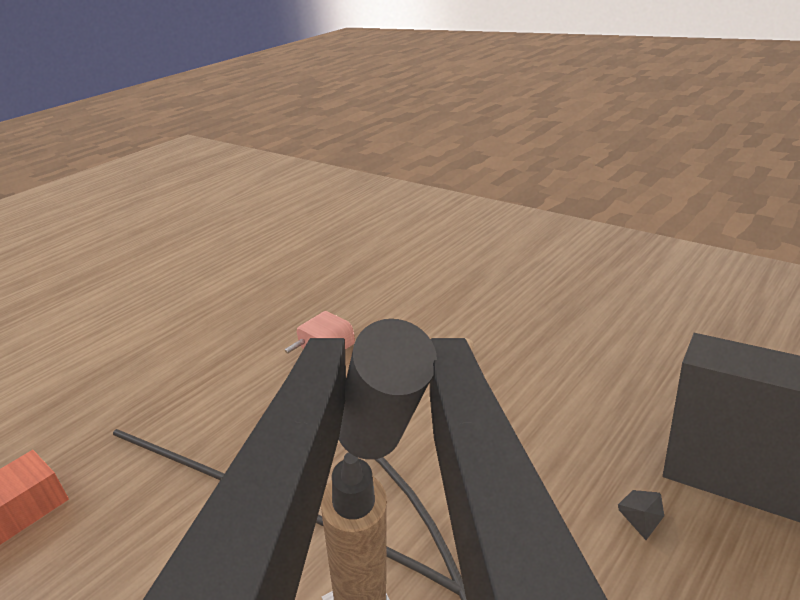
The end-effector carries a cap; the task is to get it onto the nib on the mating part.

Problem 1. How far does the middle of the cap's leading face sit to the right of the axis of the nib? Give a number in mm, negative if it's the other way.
+6
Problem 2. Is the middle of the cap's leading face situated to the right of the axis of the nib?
Yes
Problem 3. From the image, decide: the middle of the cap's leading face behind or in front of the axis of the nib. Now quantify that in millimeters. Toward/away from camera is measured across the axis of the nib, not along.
1 mm behind
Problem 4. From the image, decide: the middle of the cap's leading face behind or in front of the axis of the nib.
Behind
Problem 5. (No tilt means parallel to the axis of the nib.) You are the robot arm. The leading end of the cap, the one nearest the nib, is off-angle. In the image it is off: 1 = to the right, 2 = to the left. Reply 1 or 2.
2
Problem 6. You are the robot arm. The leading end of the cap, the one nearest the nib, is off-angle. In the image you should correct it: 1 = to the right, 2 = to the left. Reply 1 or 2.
1
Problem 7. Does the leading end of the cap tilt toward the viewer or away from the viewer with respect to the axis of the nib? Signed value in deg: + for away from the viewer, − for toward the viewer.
+15
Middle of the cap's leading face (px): (369, 426)
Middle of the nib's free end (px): (350, 457)
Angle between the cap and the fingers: 53°
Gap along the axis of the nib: 14 mm
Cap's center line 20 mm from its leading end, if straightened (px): (367, 382)
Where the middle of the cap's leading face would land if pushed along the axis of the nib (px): (369, 453)
